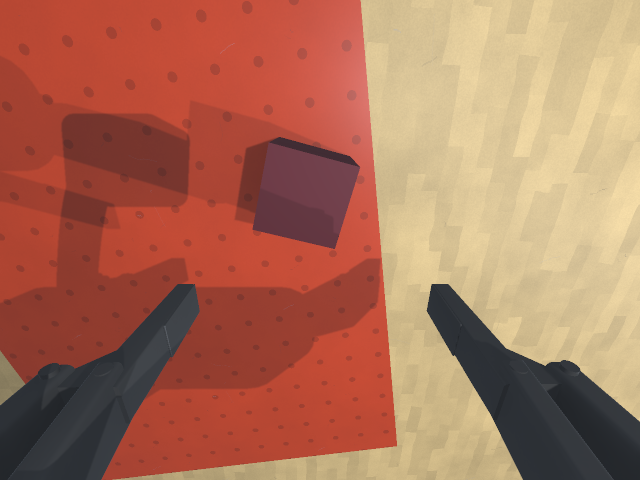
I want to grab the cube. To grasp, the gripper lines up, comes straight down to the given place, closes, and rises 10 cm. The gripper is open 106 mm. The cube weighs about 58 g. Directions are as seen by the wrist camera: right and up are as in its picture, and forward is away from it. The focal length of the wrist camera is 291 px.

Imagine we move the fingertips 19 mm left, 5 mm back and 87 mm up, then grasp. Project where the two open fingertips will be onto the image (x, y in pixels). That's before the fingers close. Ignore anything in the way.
(149, 102) and (390, 105)

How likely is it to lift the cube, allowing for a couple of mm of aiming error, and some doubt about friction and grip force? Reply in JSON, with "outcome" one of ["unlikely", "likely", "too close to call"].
{"outcome": "unlikely"}
